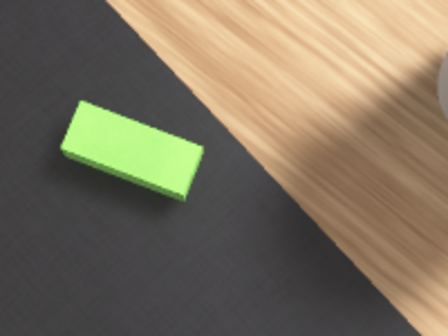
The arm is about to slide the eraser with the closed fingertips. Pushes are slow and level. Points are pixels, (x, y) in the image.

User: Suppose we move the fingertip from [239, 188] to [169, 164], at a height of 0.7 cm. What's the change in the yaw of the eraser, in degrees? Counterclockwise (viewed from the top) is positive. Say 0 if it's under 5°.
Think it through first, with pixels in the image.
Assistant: In the image, it goes mostly left.
The center of mass is at [132, 151].
The push's line passes through the center of mass.
Pushing left, through the center of mass, slides it with almost no turn.
Answer: 0
